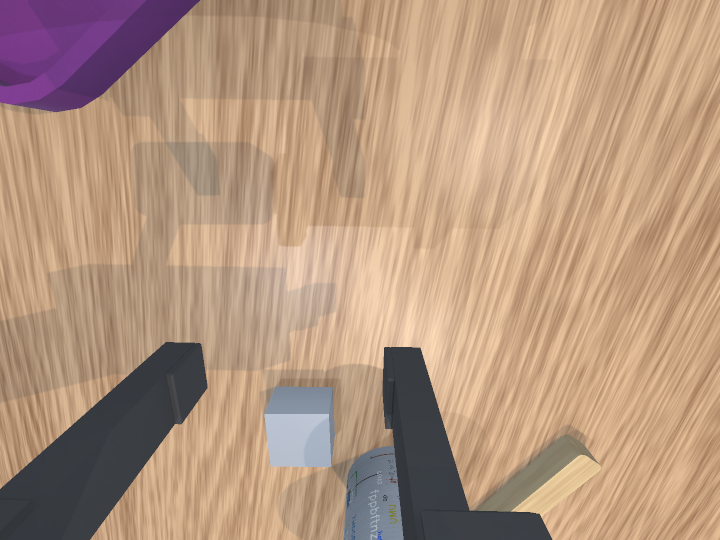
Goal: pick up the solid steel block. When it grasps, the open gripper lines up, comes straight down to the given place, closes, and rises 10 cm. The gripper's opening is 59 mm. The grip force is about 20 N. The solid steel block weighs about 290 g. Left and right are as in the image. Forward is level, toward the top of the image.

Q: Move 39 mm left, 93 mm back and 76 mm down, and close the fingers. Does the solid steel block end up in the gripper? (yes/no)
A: no

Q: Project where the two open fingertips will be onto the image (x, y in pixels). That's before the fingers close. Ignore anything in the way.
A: (220, 421) and (312, 423)

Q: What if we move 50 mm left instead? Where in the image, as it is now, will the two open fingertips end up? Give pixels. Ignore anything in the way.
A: (55, 364) and (231, 367)

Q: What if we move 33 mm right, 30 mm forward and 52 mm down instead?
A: (320, 241) and (451, 243)
